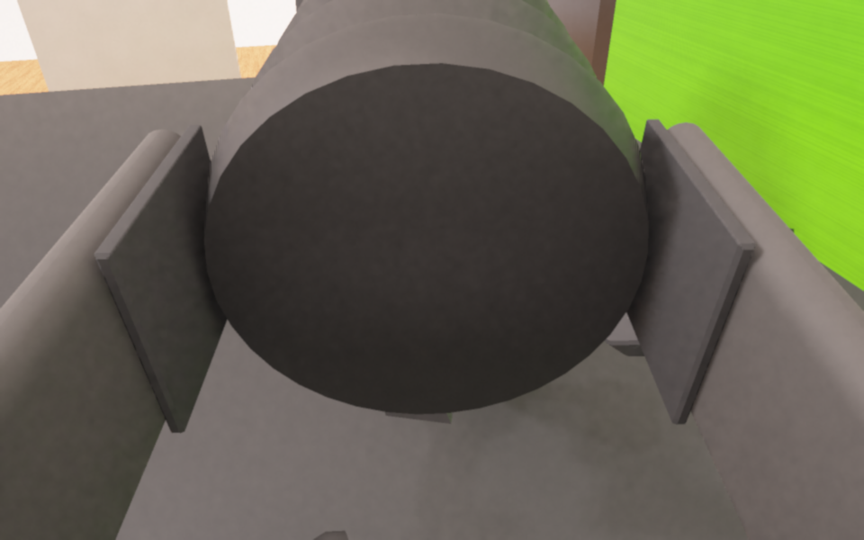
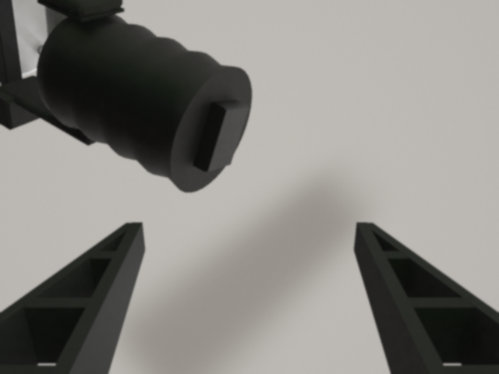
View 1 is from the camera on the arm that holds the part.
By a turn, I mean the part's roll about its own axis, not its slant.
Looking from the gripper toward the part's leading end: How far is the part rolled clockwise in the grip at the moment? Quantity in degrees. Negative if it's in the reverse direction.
-17
